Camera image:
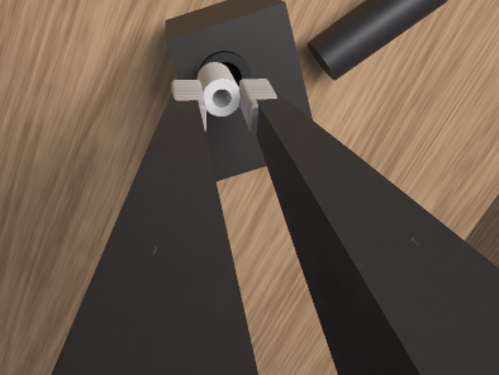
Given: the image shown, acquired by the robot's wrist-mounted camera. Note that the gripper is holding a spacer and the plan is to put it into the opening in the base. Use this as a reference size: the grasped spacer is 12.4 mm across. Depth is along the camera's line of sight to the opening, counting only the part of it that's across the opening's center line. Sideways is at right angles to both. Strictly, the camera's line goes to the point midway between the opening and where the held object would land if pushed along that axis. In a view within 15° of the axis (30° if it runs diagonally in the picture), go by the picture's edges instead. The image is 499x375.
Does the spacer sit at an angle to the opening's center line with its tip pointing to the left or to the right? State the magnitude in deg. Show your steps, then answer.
Tip at (214, 79)
20 mm back along its center line: (220, 95)
If it were straight, that would be at (220, 95)
The difference has a component of 0.0 px to the left
At about 3.17 px/mm, that's 0.0 / 3.17 = 0.0 mm
Its tail end leans asin(0.0 / 20) = 0° that way
Answer: 0°
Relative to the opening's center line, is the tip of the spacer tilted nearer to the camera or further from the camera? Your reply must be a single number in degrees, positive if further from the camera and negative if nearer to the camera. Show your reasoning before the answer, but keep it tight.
Tip at (214, 79)
20 mm back along its center line: (220, 95)
If it were straight, that would be at (220, 95)
The difference has a component of 0.0 px nearer to the camera
At about 3.0 px/mm, that's 0.0 / 3.0 = 0.0 mm
Its tail end leans asin(0.0 / 20) = 0° that way
Answer: 0
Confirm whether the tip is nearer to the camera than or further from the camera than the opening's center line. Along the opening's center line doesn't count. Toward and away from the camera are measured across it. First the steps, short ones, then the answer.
Tip at (214, 79), opening at (224, 78)
Gap along the axis ≈ 3.7 mm
Pushed straight in, it lands at (213, 76)
Its miss has a component of 6.8 px nearer to the camera
Scale that way ≈ 2.63 px/mm
Offset = 6.8 / 2.63 = 2.6 mm
Answer: Nearer
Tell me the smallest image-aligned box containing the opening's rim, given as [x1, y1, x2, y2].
[207, 61, 241, 95]
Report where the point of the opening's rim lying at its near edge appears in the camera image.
(218, 63)
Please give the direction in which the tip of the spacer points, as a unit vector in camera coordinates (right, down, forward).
[-0.06, -0.34, 0.94]
